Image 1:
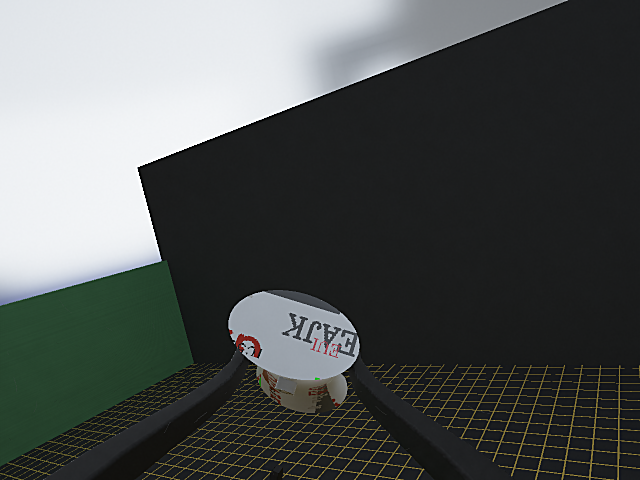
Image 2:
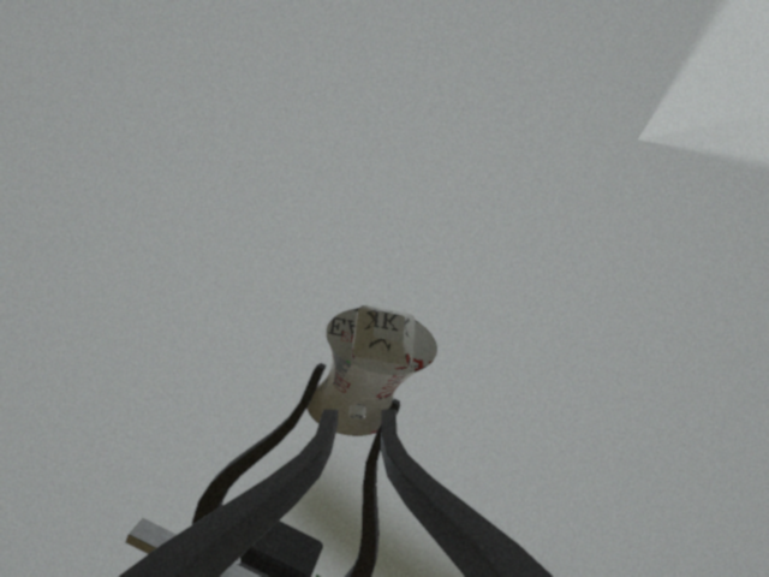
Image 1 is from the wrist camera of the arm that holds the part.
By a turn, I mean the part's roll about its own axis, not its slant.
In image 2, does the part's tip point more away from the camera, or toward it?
Toward

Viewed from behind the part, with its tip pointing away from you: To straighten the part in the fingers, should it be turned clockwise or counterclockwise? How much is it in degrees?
Counterclockwise, 18 deg

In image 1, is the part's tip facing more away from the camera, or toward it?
Away

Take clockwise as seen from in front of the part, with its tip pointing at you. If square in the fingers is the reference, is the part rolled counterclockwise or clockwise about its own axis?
Counterclockwise

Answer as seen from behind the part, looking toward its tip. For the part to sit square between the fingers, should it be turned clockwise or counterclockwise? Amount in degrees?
Counterclockwise, 18 deg

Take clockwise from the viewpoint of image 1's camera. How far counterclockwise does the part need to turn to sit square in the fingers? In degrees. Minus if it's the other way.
18
